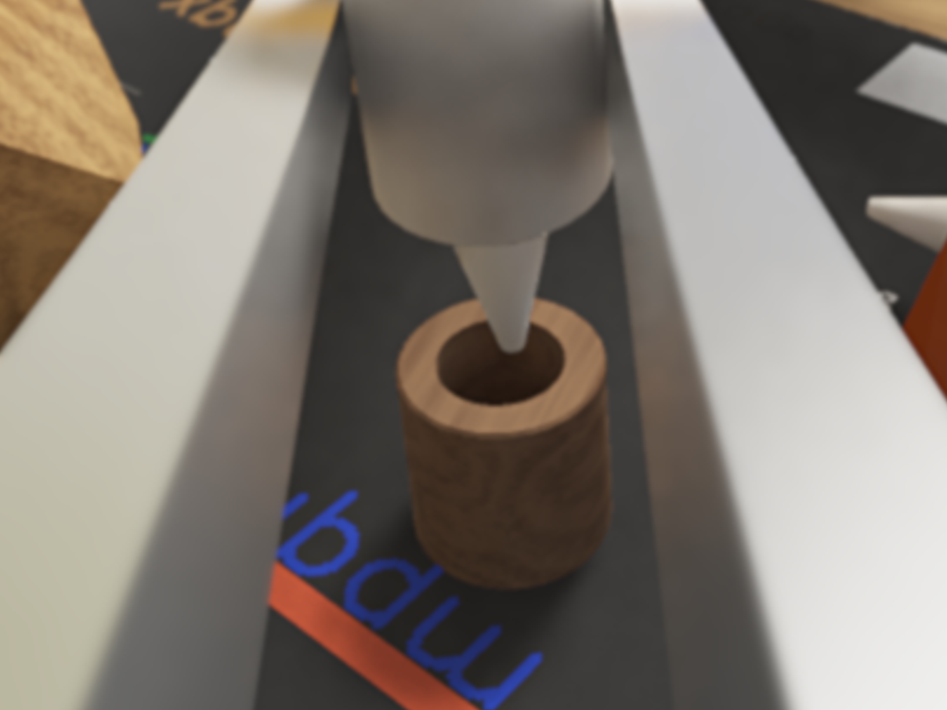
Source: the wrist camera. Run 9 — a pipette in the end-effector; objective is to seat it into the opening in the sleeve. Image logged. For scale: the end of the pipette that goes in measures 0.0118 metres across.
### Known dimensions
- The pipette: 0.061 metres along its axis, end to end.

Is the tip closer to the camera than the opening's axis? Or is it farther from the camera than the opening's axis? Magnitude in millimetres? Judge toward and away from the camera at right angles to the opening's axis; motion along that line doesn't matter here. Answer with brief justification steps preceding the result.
Tip at [512, 343], opening at [500, 360]
Gap along the axis ≈ 16.3 mm
Pushed straight in, it lands at [522, 470]
Its miss has a component of 110.8 px closer to the camera
Scale that way ≈ 6.74 px/mm
Offset = 110.8 / 6.74 = 16.4 mm
Answer: Closer, 16.4 mm

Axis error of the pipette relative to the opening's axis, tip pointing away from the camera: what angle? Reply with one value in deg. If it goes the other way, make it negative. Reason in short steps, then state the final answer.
If it were straight, the pipette would be seen about 50° from end-on
It's seen about 47° from end-on
Its top leans 50 - 47 = 3° closer to the camera, so its tip points farther from the camera
Answer: 3

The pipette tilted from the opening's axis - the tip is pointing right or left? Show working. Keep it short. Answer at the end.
Tip at [512, 343]
30 mm back along its center line: [482, 80]
If it were straight, that would be at [490, 70]
The difference has a component of 9.5 px left
At about 11.78 px/mm, that's 9.5 / 11.78 = 0.8 mm
Its top leans asin(0.8 / 30) = 2° that way, so its tip points right
Answer: Right

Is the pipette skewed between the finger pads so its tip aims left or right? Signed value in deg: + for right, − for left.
5

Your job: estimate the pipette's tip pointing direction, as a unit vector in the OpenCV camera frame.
[0.09, 0.85, 0.52]

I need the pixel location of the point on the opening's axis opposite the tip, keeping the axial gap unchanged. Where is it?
[490, 239]
